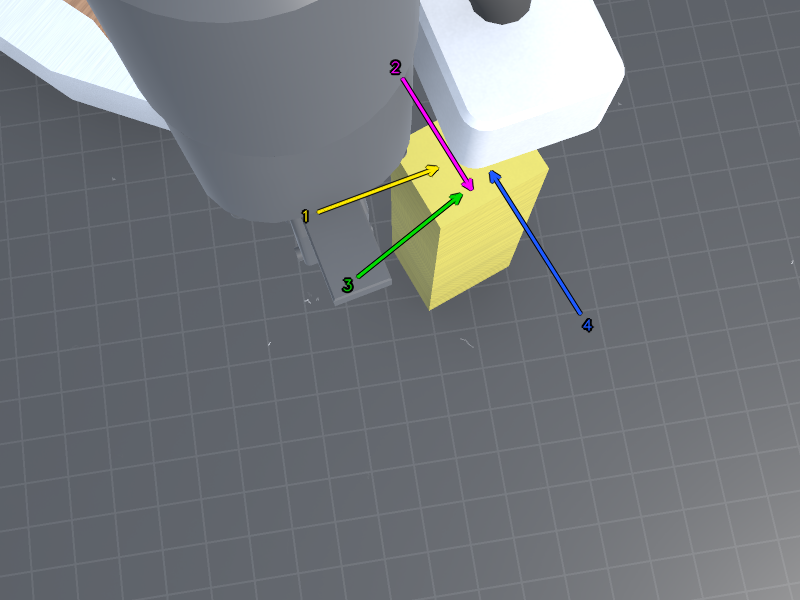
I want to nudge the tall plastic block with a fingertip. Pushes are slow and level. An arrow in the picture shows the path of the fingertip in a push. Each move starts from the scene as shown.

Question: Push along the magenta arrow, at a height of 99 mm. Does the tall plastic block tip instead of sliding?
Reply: Yes.

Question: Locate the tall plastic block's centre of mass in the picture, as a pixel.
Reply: (458, 215)

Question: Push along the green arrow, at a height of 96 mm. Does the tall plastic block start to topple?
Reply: Yes.
